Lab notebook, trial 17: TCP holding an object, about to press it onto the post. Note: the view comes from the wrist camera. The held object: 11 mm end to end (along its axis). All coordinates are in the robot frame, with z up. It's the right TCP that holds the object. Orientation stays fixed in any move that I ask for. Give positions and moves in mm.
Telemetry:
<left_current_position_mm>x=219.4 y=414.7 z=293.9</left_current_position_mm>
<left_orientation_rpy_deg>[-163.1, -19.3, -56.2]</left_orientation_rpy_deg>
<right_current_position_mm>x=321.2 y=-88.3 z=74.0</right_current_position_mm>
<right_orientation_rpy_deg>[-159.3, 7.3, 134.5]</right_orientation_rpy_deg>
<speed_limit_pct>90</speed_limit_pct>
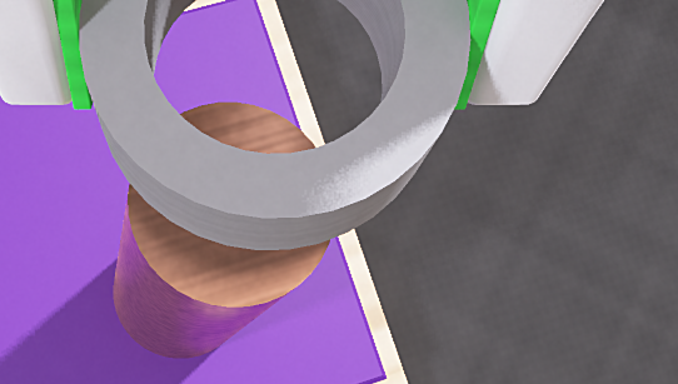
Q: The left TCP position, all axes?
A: x=219.4 y=414.7 z=293.9
